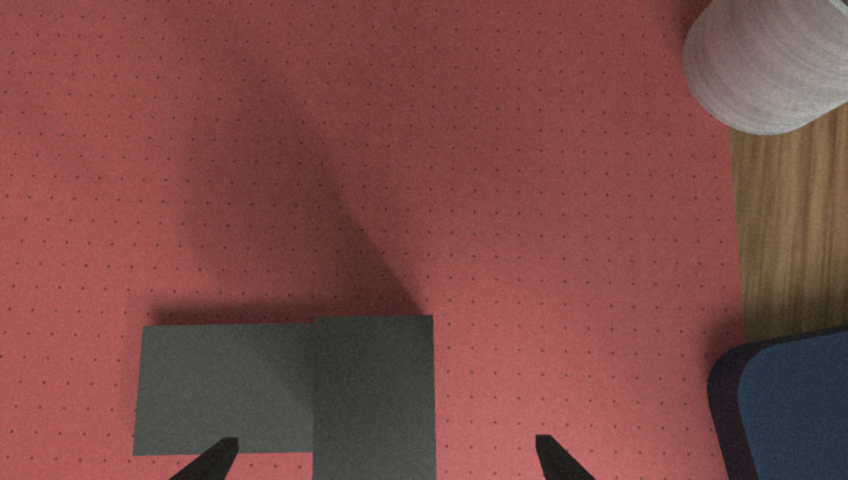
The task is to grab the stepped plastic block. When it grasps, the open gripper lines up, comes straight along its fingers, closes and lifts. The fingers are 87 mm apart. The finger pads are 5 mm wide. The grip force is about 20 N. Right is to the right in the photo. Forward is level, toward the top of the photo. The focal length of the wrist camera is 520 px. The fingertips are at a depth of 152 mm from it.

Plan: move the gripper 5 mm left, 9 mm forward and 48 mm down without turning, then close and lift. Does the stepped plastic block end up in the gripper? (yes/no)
yes
